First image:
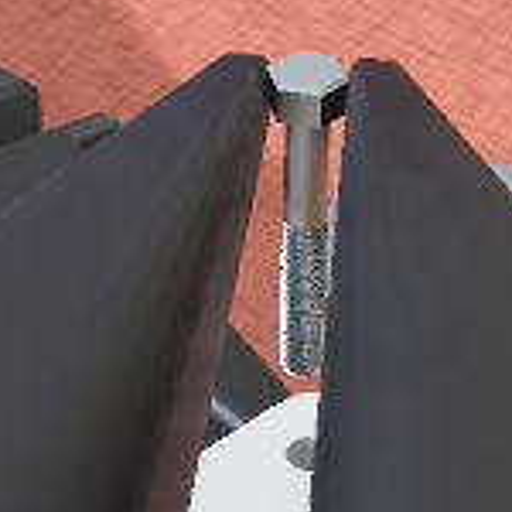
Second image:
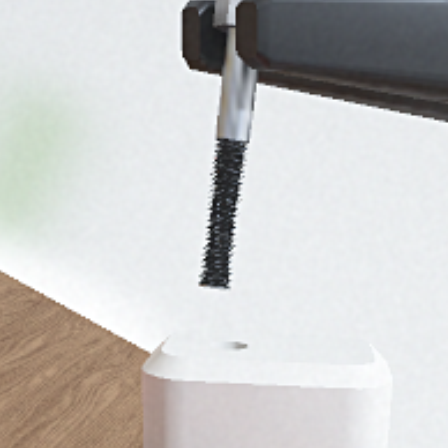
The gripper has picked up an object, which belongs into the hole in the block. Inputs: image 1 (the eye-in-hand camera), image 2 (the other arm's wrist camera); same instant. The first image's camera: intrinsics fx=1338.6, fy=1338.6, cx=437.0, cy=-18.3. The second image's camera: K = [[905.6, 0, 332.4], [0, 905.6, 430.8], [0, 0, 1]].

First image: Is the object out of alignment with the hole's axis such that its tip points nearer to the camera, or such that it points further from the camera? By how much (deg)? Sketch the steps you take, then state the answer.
If it were straight, the object would be seen about 55° from end-on
It's seen about 47° from end-on
Its rear end leans 55 - 47 = 8° nearer to the camera, so its tip points further from the camera
So: Further, 8 degrees
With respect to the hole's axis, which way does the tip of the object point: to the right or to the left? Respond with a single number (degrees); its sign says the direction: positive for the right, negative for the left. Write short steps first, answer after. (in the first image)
Tip at (301, 363)
30 mm back along its center line: (309, 85)
If it were straight, that would be at (309, 64)
The difference has a component of 0.0 px to the right
At about 11.99 px/mm, that's 0.0 / 11.99 = 0.0 mm
Its rear end leans asin(0.0 / 30) = 0° that way
So: 0
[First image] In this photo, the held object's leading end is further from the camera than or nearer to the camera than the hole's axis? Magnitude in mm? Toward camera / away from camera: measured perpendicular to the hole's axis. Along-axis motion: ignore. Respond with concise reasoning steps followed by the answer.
The first image: tip at (301, 363), hole at (311, 453)
The second image: tip at (214, 287), hole at (228, 345)
Let g be the gap along the axis, d the offset away from the first image's camera, and s the offset to the right in the first image
s ≈ -1.2 mm
In the first image it looks 7.9 mm out along the axis: 0.78 g + 0.63 d = 7.9
In the second image it looks 6.7 mm out along the axis: 0.98 g - 0.14 d + 0.17 s = 6.7
Solving: g = 7.5 mm, d = 3.2 mm
So: Further, 3.2 mm
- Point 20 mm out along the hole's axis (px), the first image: (317, 264)
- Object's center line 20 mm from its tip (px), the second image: (236, 108)
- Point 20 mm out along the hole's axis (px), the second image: (232, 175)
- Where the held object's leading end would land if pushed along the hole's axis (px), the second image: (213, 350)
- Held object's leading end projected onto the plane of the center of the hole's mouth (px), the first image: (299, 430)
